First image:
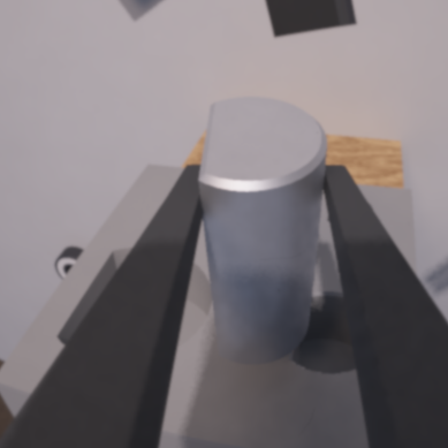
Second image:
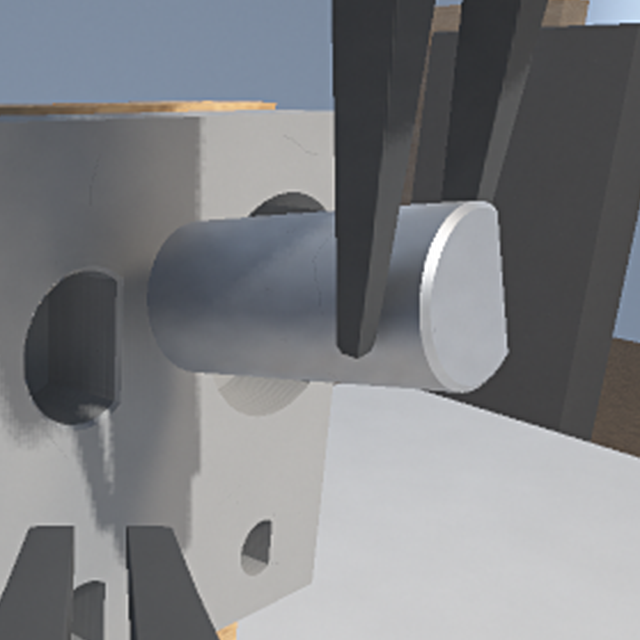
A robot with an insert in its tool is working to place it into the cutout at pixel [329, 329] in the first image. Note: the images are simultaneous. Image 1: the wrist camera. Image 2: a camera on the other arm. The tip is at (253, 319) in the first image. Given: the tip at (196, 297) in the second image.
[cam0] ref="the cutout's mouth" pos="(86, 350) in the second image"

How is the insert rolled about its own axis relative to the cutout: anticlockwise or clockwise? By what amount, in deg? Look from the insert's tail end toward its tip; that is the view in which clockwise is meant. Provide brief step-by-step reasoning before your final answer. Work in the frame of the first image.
Across its tip, its midline runs from (214, 318) to (292, 319)
Matched to the cutout, that would run from (215, 312) to (291, 325)
So it's rolled about 11° anticlockwise
Answer: 11° anticlockwise
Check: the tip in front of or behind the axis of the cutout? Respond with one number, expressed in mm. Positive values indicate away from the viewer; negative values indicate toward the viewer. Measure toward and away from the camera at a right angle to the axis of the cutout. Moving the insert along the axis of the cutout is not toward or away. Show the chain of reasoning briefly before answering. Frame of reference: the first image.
The first image: tip at (253, 319), cutout at (329, 329)
The second image: tip at (196, 297), cutout at (86, 350)
Let g be the gap along the axis, d the offset away from the first image's camera, and s the offset to the right in the first image
s ≈ -22.7 mm
In the first image it looks 0.5 mm out along the axis: 0.67 g + 0.74 d + 0.08 s = 0.5
In the second image it looks -16.6 mm across the axis (down is positive): 0.89 d + 0.45 s = -16.6
Solving: g = 11.4 mm, d = -7.2 mm
Answer: -7.2
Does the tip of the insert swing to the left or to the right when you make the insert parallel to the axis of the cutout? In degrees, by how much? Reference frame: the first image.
1° right
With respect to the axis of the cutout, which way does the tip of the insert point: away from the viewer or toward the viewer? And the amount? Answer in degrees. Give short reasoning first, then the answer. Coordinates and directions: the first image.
If it were straight, the insert would be seen about 43° from end-on
It's seen about 34° from end-on
Its tail end leans 43 - 34 = 9° toward the viewer, so its tip points away from the viewer
Answer: 9° away
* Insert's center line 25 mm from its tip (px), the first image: (252, 263)
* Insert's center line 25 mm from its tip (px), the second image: (290, 297)
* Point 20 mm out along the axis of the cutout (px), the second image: (155, 368)
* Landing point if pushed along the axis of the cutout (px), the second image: (158, 290)
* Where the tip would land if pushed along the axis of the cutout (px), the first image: (254, 344)
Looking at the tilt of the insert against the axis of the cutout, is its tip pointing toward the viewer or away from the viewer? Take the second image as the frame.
Away
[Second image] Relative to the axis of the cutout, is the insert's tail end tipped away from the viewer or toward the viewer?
Toward
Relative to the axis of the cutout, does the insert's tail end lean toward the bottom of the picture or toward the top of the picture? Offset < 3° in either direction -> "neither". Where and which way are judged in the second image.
Up
